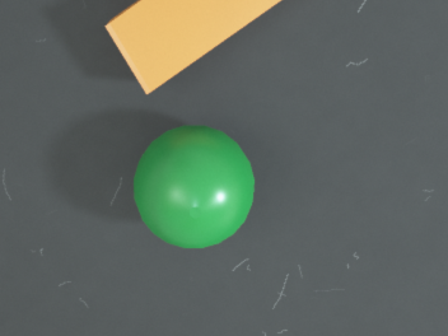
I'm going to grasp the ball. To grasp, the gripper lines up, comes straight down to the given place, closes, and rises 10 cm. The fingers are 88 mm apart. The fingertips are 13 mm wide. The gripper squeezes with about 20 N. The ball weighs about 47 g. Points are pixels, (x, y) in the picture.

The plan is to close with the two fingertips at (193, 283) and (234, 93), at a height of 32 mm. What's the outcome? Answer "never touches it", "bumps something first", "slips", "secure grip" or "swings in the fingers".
secure grip
